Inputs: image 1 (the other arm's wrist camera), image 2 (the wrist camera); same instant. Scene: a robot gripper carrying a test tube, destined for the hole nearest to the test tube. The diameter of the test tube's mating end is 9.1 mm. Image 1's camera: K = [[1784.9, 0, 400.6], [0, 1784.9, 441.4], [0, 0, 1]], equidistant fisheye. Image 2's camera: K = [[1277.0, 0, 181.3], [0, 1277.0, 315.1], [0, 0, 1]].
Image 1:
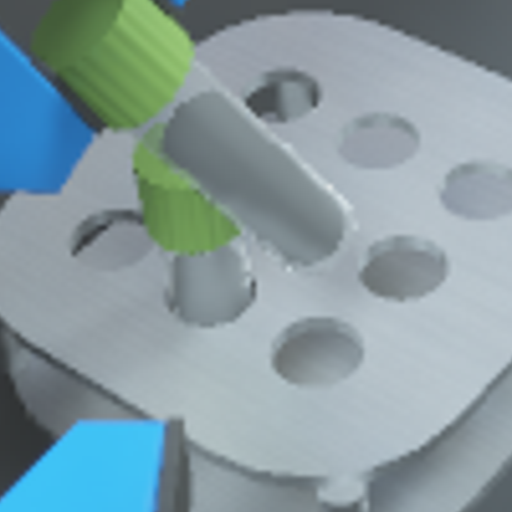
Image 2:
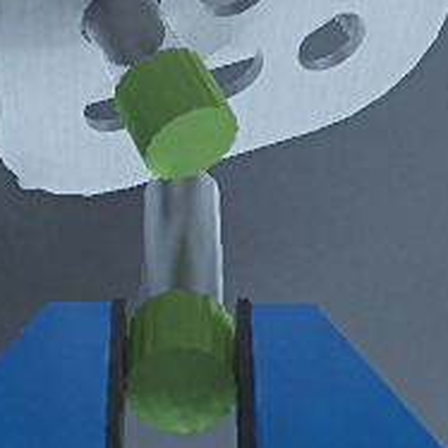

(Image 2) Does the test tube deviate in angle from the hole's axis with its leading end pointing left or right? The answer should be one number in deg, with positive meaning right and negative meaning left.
+15
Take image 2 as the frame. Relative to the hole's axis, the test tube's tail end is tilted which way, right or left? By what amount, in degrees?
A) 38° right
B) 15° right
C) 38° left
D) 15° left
D
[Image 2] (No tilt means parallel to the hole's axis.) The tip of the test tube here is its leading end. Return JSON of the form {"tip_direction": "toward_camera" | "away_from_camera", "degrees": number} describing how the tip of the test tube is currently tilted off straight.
{"tip_direction": "away_from_camera", "degrees": 27}
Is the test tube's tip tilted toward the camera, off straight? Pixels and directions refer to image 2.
No.
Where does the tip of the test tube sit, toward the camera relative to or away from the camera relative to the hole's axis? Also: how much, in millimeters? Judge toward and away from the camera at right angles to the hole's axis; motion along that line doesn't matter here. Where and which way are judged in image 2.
Away, 1.2 mm
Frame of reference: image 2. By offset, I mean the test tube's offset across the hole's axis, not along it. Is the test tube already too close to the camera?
No
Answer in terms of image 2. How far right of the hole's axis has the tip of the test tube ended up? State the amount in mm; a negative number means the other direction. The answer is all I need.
+1.6
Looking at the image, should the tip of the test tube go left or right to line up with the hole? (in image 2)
Left
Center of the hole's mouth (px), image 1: (317,351)
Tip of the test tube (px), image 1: (321,240)
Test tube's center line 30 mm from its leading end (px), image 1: (132,69)
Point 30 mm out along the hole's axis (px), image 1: (292,142)
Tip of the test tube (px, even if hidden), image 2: (182,191)
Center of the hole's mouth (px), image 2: (120,103)
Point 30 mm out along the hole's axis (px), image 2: (216,283)
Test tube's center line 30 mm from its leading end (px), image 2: (181,342)
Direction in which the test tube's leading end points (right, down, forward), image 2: [0.00, -0.60, 0.80]
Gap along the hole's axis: 15.6 mm
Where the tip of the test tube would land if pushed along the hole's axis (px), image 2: (134,102)
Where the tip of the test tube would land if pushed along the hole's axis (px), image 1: (332,343)
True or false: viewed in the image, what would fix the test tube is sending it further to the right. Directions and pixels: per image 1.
False
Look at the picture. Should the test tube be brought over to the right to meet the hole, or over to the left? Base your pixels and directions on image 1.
left
